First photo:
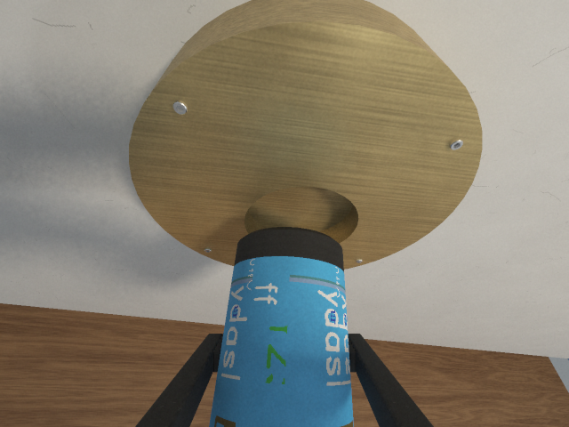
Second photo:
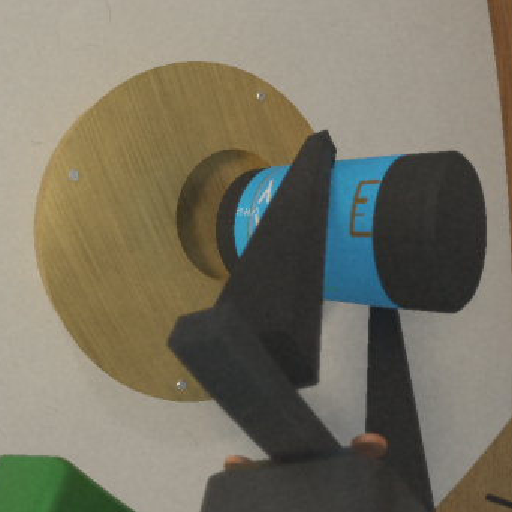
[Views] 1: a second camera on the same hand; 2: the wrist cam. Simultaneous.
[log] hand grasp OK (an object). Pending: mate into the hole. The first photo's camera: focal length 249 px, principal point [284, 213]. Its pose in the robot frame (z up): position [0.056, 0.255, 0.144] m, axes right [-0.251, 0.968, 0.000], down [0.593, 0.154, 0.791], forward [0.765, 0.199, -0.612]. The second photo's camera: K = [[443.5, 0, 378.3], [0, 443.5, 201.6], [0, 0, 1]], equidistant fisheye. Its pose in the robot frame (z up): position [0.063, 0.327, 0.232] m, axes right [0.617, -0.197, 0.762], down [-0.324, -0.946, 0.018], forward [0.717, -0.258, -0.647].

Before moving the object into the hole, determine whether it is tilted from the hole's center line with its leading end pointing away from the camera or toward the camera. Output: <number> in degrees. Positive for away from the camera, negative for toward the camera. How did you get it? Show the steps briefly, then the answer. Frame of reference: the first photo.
If it were straight, the object would be seen about 60° from end-on
It's seen about 69° from end-on
Its rear end leans 69 - 60 = 9° away from the camera, so its leading end points toward the camera
=> -9
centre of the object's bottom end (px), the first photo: [289, 247]
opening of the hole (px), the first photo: [300, 225]
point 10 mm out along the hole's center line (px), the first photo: [301, 243]
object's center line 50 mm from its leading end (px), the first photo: [283, 374]
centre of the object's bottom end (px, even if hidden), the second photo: [259, 229]
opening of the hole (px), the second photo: [236, 216]
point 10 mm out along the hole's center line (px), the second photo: [249, 217]
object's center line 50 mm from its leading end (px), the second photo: [365, 231]
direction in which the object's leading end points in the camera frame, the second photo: [-0.86, 0.02, 0.52]
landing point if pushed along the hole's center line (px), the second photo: [243, 227]
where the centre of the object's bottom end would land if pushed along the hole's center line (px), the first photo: [289, 225]
